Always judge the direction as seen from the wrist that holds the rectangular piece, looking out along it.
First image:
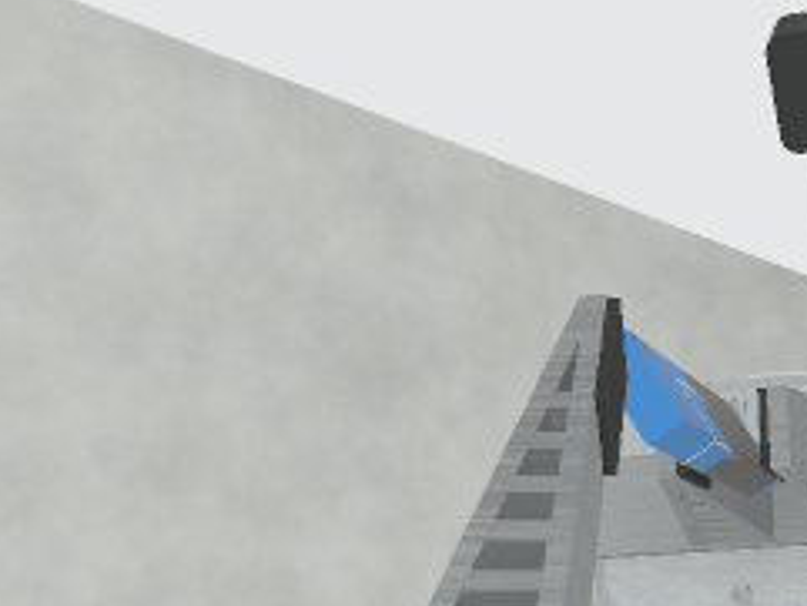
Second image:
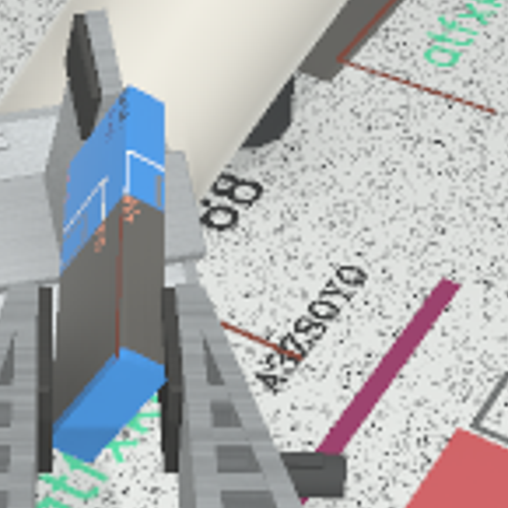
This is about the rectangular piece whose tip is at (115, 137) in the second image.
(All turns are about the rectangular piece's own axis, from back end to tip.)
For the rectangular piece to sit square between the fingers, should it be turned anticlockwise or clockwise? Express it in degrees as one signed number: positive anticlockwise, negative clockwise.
30
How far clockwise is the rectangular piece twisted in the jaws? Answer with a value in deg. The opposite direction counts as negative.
30
